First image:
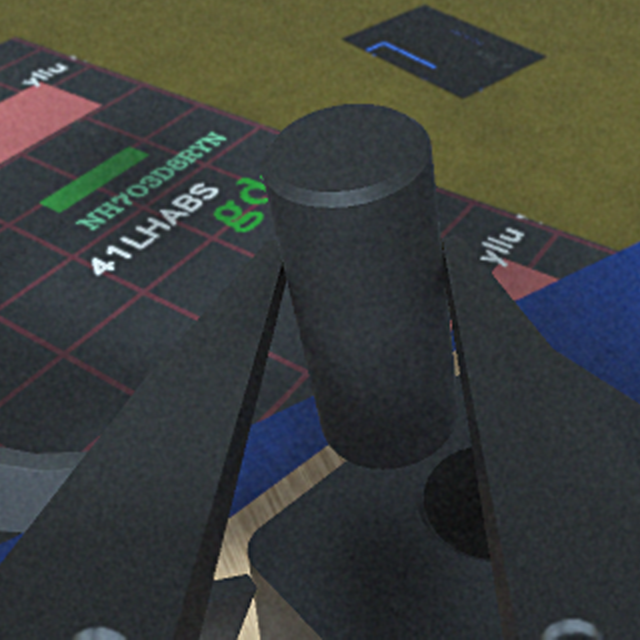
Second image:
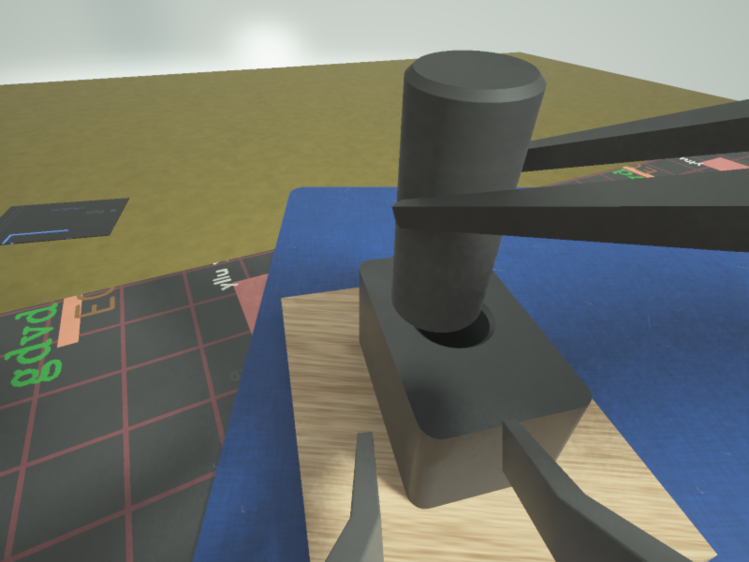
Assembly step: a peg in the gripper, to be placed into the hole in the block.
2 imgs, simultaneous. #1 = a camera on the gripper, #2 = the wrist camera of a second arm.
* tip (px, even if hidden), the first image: (390, 416)
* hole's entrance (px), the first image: (491, 493)
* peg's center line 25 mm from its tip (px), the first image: (376, 335)
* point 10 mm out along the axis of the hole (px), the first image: (493, 465)
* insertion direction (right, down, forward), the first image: [0.01, 0.83, 0.55]
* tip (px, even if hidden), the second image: (435, 300)
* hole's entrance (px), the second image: (452, 316)
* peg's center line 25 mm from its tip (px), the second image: (445, 242)
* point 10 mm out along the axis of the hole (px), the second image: (456, 298)
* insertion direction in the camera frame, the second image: [-0.03, 0.79, 0.61]
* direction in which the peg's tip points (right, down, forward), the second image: [-0.01, 0.72, 0.69]
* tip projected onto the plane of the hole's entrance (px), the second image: (427, 351)
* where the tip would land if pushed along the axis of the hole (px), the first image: (391, 490)
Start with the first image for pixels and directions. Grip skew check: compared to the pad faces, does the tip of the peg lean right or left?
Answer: right
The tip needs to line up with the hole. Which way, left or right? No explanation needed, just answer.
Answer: right
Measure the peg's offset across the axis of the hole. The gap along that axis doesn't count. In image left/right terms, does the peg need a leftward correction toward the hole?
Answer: No
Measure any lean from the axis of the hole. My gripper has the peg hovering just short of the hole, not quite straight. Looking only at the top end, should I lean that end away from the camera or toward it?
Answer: Away from the camera.
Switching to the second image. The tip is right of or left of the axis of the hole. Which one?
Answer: left
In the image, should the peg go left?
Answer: No
